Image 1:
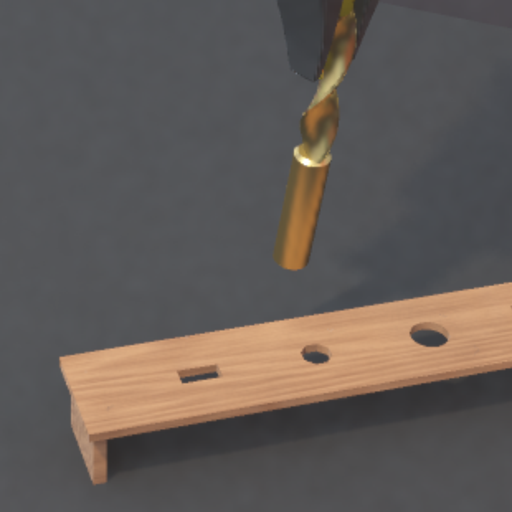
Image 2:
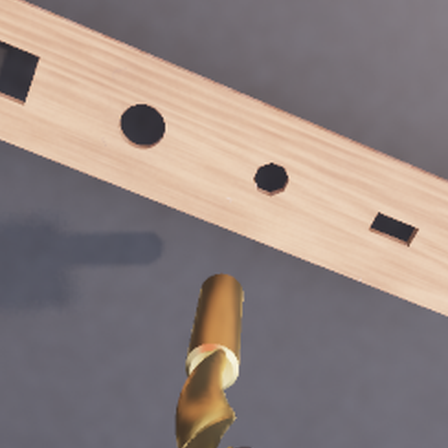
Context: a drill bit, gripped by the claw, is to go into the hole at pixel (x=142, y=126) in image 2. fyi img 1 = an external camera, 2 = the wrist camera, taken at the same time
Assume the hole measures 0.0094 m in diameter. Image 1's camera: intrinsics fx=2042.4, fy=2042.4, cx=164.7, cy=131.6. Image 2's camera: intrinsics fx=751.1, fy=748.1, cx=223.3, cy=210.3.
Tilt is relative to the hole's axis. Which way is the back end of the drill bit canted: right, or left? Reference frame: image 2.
It's canted left.
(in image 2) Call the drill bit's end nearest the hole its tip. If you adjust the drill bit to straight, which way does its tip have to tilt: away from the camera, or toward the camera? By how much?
Toward the camera, 6.4 degrees
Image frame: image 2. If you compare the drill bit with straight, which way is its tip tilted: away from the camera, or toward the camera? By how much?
Away from the camera, 6.4 degrees
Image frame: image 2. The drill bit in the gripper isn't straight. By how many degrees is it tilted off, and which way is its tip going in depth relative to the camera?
6.4°, tip away from the camera
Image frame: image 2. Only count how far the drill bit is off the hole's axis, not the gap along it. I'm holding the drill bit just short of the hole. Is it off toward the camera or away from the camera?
It's off away from the camera.
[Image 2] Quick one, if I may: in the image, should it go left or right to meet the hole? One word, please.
left
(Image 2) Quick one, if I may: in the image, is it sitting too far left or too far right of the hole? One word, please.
right
